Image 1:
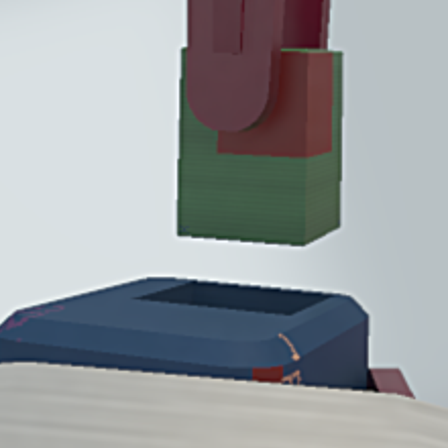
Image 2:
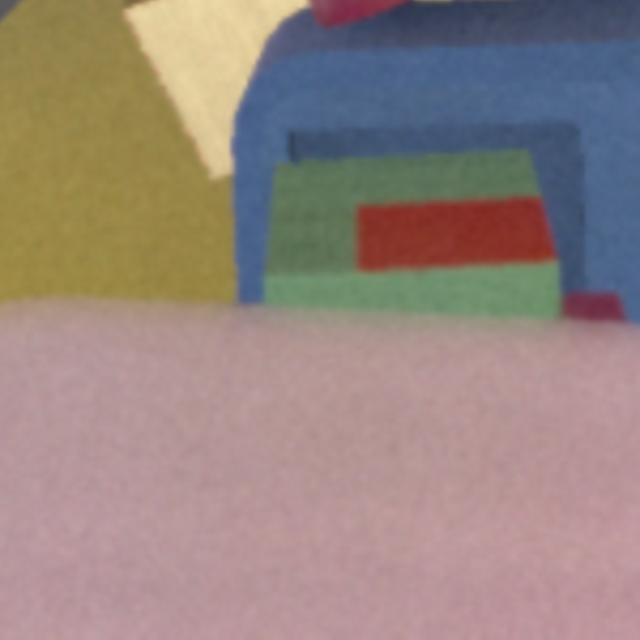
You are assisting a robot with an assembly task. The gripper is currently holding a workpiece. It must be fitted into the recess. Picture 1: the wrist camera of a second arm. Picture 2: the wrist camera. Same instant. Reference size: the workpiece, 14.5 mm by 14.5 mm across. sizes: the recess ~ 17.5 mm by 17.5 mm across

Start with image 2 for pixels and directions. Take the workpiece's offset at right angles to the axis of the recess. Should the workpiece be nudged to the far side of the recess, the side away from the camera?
Yes
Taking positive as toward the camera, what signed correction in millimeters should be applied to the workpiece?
-1.6 mm
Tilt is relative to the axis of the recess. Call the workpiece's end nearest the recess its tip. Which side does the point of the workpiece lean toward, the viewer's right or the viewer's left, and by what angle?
The viewer's left, 4°
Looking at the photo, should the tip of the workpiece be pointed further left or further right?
It should be pointed further right.
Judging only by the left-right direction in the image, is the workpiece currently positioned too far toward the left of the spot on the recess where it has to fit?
Yes
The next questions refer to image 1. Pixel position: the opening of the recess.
(237, 297)
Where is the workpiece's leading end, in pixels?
(260, 232)
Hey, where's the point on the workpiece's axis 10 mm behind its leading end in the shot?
(262, 142)
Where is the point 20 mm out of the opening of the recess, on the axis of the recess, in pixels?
(246, 113)
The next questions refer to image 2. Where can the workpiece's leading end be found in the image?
(407, 281)
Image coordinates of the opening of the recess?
(439, 273)
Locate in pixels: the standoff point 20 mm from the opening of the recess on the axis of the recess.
(428, 400)
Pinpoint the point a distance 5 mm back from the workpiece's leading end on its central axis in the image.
(409, 312)
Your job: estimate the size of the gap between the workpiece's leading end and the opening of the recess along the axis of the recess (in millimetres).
7.0
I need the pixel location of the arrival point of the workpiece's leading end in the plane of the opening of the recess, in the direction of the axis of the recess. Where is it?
(412, 243)
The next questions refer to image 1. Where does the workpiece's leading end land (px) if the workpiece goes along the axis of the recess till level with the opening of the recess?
(258, 296)
